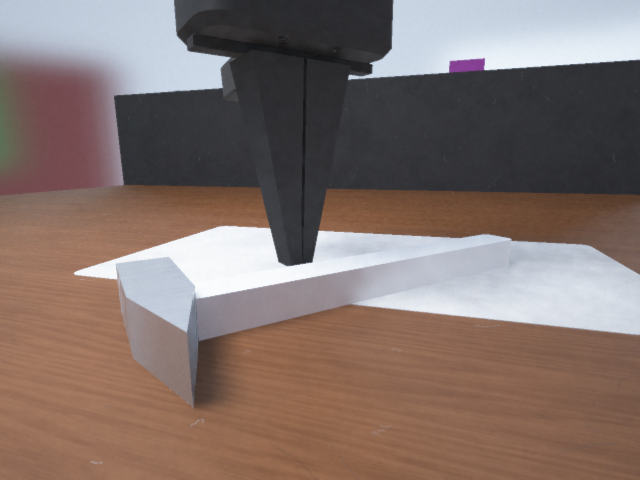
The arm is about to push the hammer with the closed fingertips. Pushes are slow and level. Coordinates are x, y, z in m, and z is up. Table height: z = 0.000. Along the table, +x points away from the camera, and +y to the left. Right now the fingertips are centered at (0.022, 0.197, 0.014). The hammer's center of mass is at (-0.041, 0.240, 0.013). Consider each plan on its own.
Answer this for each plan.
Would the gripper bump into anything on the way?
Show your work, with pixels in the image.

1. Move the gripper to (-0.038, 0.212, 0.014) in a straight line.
Path of the gripper's tip: (295, 263) to (256, 297)
Height above the table: 0.014 m to 0.014 m
After 0.018 m, a finger hits the hammer at (282, 267).
Answer: Yes

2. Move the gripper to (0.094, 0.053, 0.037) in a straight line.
Path of the gripper's tip: (295, 263) to (476, 211)
Height above the table: 0.014 m to 0.037 m
Nothing is in the way.
Answer: No

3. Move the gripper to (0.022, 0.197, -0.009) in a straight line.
Path of the gripper's tip: (295, 263) to (295, 297)
Height above the table: 0.014 m to -0.009 m
After 0.014 m, a finger hits the table at (296, 279).
Answer: Yes

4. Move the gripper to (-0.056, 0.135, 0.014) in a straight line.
Path of the gripper's tip: (295, 263) to (424, 311)
Height above the table: 0.014 m to 0.014 m
After 0.013 m, a finger hits the hammer at (304, 264).
Answer: Yes
